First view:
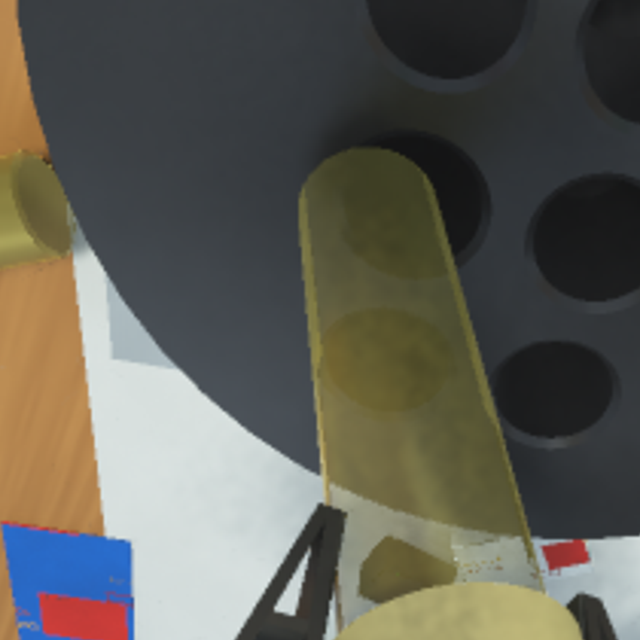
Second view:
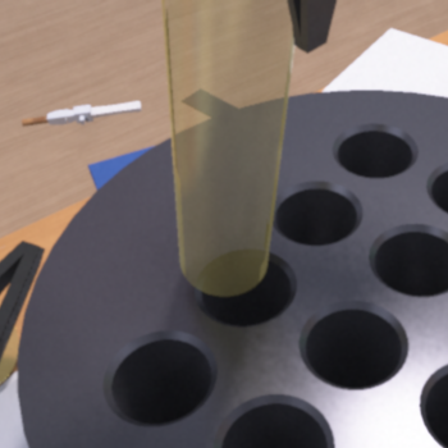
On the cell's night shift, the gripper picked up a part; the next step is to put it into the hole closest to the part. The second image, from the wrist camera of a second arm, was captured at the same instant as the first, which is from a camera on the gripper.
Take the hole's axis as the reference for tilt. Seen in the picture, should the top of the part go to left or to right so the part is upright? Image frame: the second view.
left
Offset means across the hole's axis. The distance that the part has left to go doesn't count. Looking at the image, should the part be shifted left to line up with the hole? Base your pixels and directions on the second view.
No
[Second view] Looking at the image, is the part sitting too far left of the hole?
Yes
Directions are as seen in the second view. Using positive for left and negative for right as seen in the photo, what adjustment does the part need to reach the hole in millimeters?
-5.8 mm
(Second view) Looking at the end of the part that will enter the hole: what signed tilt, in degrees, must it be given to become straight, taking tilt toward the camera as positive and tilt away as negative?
9°
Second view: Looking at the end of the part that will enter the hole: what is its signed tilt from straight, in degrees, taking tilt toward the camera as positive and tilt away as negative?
-9°
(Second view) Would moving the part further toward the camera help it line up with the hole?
Yes
